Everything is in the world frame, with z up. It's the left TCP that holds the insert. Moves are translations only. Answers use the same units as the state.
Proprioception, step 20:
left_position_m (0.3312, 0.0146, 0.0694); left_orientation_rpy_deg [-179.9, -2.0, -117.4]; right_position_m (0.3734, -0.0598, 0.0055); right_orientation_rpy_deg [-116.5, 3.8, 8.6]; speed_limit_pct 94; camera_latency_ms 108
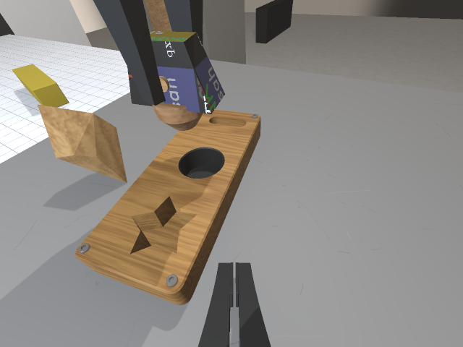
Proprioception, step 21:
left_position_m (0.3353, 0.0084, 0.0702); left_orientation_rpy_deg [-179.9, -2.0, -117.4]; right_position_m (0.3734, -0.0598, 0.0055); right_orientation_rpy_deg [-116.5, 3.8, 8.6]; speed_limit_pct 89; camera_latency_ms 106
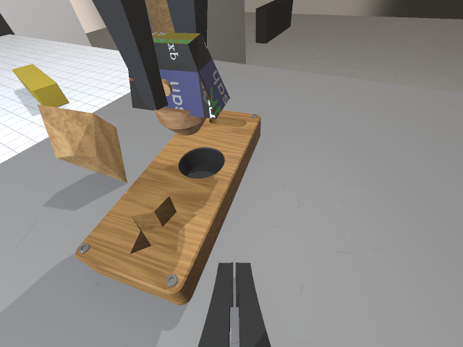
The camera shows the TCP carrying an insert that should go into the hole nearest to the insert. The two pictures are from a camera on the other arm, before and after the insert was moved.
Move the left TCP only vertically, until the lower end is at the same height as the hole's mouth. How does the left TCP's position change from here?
(0.0000, 0.0000, -0.0276)

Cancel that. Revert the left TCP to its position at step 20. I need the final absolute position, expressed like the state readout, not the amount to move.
(0.3312, 0.0146, 0.0694)
